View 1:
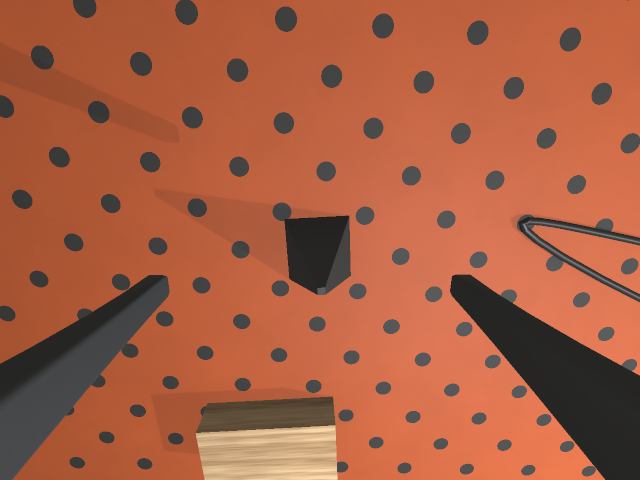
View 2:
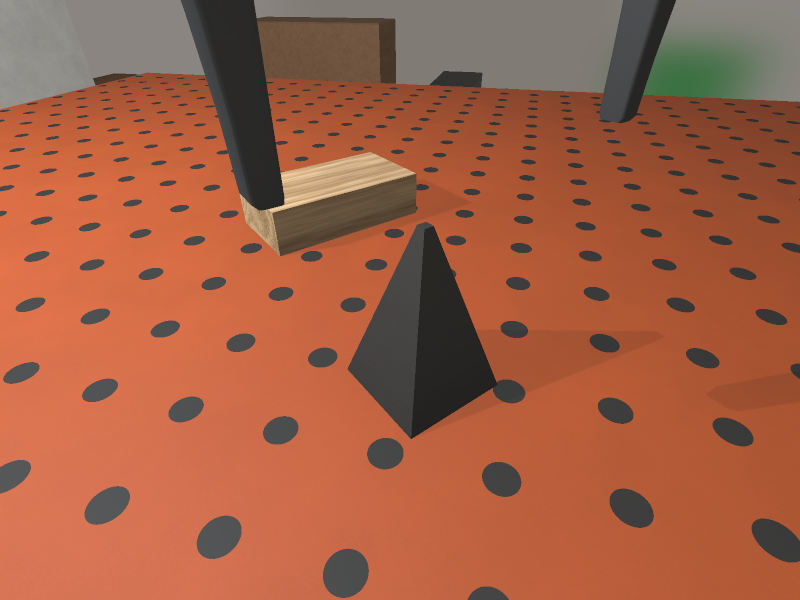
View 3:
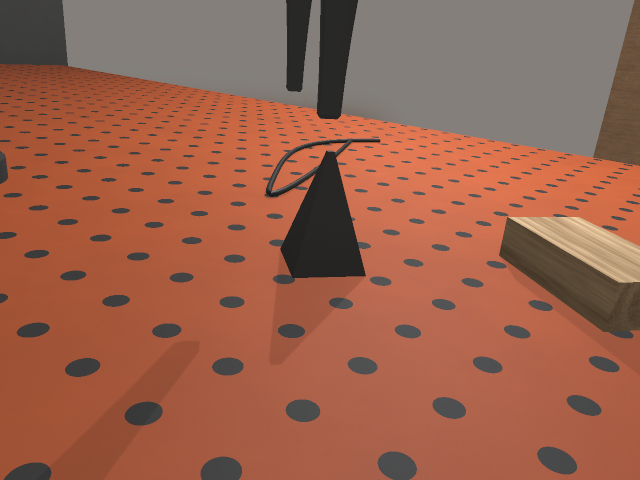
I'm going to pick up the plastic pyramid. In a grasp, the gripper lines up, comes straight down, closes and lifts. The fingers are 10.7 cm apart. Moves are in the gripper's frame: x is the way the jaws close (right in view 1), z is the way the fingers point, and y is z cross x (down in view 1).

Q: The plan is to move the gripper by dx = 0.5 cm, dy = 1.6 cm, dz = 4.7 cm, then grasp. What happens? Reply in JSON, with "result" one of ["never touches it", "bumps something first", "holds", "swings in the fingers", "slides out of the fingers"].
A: {"result": "holds"}

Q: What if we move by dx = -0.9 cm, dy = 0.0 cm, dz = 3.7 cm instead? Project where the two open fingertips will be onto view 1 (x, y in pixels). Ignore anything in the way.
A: (183, 252) and (401, 252)

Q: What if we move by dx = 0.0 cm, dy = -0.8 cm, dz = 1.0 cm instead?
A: (176, 256) and (443, 256)
